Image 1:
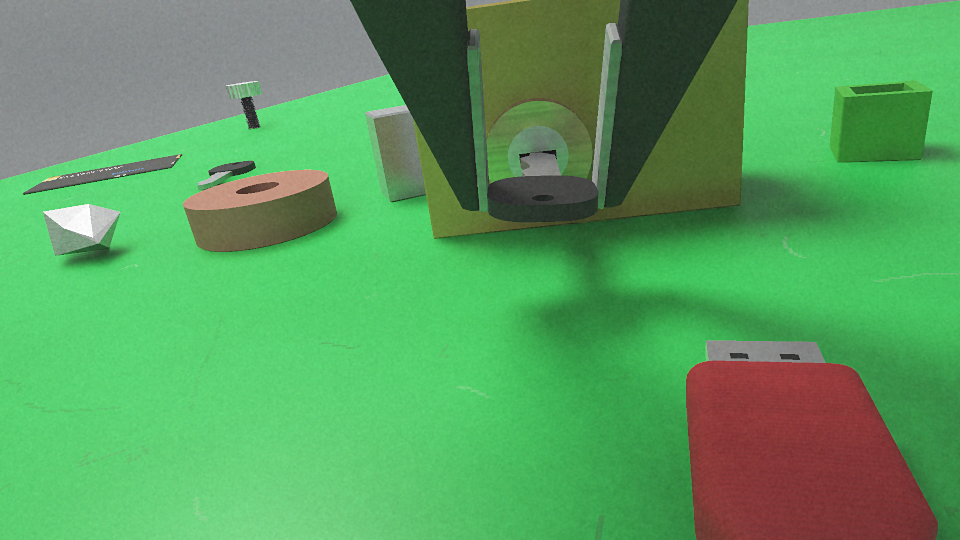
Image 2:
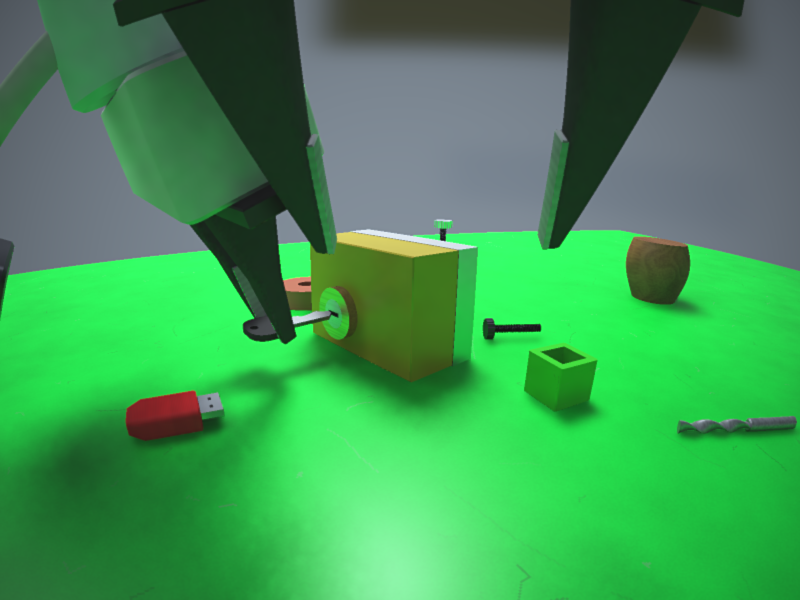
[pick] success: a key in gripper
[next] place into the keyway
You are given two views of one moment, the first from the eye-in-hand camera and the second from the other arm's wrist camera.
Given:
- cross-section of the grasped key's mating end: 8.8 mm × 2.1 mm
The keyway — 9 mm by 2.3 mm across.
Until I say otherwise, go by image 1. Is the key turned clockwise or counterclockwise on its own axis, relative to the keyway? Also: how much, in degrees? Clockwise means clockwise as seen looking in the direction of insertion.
5 degrees clockwise

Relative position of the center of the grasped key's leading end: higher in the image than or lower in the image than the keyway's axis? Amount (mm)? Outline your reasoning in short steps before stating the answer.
Tip at (535, 157), keyway at (537, 156)
Gap along the axis ≈ 2.1 mm
Pushed straight in, it lands at (535, 155)
Its miss has a component of 1.3 px up in the image
Scale that way ≈ 4.1 px/mm
Offset = 1.3 / 4.1 = 0.3 mm
Answer: 0.3 mm higher

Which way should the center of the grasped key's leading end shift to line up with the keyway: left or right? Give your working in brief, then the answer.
Tip at (535, 157), keyway at (537, 156)
Gap along the axis ≈ 2.1 mm
Pushed straight in, it lands at (535, 155)
Its miss has a component of 2.6 px left
Scale that way ≈ 4.12 px/mm
Offset = 2.6 / 4.12 = 0.6 mm
Answer: right

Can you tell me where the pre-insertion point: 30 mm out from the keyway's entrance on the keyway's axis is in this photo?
(543, 189)

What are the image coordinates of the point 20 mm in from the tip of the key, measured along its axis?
(538, 177)

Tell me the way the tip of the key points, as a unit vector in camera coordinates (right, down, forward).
[0.04, -0.40, 0.92]

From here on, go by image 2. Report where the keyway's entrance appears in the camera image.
(333, 313)

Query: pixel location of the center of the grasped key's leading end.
(329, 313)

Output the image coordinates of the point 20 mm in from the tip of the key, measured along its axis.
(294, 321)

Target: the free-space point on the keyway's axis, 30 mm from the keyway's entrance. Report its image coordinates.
(280, 326)

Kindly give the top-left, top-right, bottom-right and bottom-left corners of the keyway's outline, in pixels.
(328, 309), (338, 313), (338, 318), (328, 313)

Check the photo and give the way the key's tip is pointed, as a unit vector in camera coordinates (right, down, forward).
[0.74, -0.17, 0.65]

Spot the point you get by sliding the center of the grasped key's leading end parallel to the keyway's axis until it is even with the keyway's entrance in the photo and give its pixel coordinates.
(332, 312)
